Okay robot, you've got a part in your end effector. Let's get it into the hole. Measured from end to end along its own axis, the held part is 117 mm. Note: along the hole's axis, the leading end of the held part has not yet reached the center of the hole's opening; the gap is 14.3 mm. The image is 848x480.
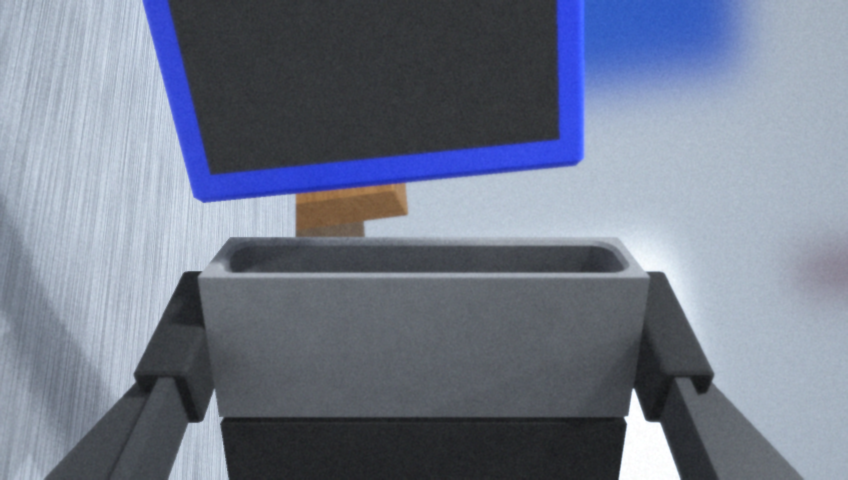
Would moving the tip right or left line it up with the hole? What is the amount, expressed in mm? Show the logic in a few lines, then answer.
Tip at [388, 179], hole at [424, 255]
Gap along the axis ≈ 14.3 mm
Pushed straight in, it lands at [390, 256]
Its miss has a component of 33.9 px left
Scale that way ≈ 5.55 px/mm
Offset = 33.9 / 5.55 = 6.1 mm
Answer: 6.1 mm right
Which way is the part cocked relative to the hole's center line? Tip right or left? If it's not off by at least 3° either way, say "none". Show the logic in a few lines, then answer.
Tip at [388, 179]
20 mm back along its center line: [372, 59]
If it were straight, that would be at [385, 58]
The difference has a component of 13.0 px left
At about 6.3 px/mm, that's 13.0 / 6.3 = 2.1 mm
Its tail end leans asin(2.1 / 20) = 6° that way, so its tip points right
Answer: right
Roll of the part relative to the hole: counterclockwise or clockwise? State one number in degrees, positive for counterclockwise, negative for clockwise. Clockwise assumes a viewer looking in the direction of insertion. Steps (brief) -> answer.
Across its tip, its midline runs from [208, 197] to [572, 161]
Matched to the hole, that would run from [208, 197] to [572, 161]
So it's rolled about 0°
Answer: 0
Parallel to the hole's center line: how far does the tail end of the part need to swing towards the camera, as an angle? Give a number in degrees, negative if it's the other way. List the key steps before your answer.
Tip at [388, 179]
20 mm back along its center line: [372, 59]
If it were straight, that would be at [385, 58]
The difference has a component of 0.1 px towards the camera
At about 0.67 px/mm, that's 0.1 / 0.67 = 0.1 mm
Its tail end leans asin(0.1 / 20) = 0° that way
Answer: 0
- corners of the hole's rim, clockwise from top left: [239, 241], [608, 241], [630, 271], [217, 271]
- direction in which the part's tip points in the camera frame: [0.10, 0.92, 0.38]
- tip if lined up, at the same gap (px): [424, 179]
